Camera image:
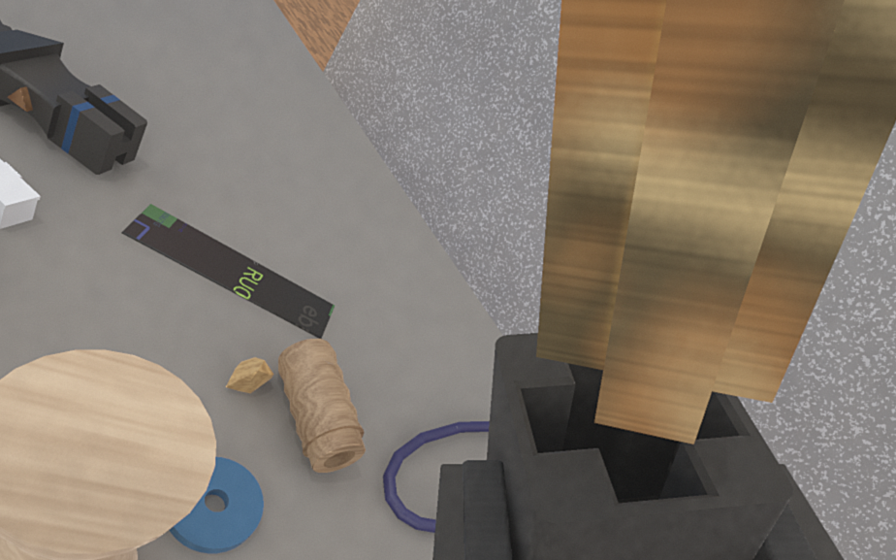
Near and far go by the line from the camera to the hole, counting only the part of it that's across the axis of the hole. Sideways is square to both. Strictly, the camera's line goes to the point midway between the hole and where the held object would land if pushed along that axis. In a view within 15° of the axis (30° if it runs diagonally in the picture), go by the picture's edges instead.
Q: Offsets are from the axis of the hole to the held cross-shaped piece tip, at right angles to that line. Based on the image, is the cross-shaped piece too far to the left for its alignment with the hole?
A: No
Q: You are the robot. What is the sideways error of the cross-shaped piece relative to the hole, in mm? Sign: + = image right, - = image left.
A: +1.1 mm
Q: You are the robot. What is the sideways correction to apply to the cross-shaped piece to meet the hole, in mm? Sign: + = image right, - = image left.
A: -1.1 mm
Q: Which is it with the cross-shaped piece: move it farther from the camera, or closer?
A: Move it farther from the camera, 1.8 mm.
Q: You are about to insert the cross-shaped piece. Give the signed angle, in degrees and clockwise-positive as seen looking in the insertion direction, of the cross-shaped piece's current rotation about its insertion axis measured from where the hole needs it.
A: +24°
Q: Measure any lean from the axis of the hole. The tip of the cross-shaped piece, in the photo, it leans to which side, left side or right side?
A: right
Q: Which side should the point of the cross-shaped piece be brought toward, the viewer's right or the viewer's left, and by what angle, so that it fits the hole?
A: The viewer's left, 2°
